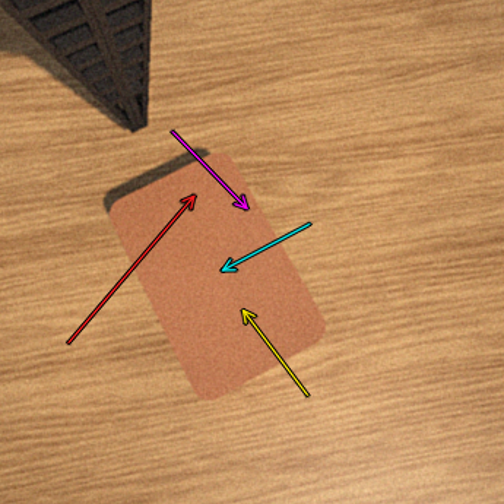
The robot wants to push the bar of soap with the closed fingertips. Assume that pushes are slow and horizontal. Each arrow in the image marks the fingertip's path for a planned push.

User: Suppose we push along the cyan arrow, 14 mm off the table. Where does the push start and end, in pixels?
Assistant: From (309, 224) to (222, 270)

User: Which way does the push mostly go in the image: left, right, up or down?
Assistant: left

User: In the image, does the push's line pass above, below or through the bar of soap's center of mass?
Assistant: Through it

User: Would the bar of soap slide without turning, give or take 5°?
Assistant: Yes
